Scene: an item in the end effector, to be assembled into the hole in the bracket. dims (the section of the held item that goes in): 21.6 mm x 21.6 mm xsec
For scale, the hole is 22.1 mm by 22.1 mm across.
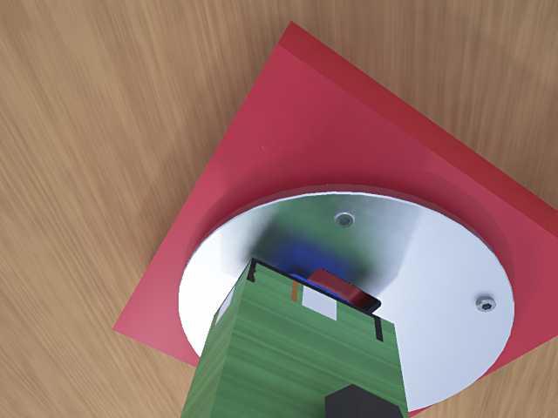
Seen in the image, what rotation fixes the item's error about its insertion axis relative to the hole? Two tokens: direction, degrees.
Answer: clockwise 4

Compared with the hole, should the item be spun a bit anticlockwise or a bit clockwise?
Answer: clockwise

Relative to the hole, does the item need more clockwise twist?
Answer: Yes.

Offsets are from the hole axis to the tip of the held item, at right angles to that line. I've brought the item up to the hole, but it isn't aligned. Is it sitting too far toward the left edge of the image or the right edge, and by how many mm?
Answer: The left edge, 7.7 mm

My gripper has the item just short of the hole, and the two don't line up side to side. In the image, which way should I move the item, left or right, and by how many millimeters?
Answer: Right, 7.7 mm

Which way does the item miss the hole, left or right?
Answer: left

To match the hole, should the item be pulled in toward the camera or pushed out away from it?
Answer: Pushed out

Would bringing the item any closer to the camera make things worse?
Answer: Yes

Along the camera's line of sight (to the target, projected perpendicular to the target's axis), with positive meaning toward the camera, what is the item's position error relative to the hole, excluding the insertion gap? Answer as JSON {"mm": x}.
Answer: {"mm": 4.8}
